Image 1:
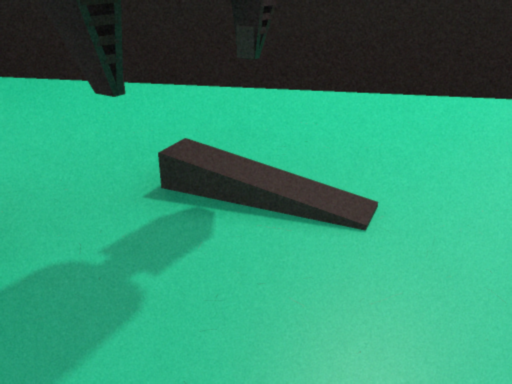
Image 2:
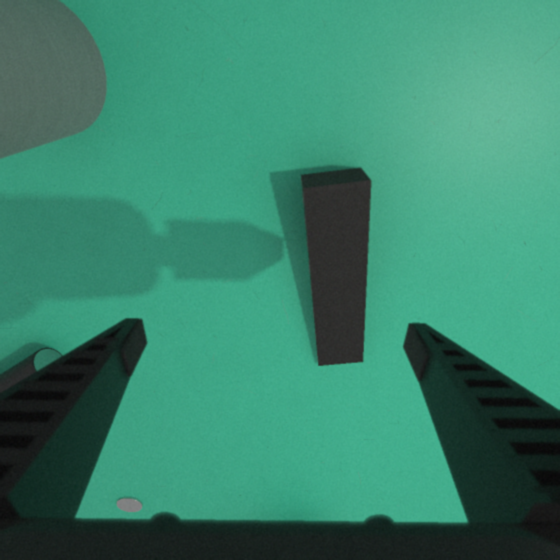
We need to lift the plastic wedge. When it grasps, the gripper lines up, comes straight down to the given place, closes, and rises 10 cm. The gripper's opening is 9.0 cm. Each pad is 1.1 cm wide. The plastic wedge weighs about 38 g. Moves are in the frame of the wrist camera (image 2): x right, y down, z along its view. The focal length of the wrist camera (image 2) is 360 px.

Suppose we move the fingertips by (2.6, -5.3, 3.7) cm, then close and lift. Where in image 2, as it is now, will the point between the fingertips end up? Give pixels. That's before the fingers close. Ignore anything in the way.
(335, 203)

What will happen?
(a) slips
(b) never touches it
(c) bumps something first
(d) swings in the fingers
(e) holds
e
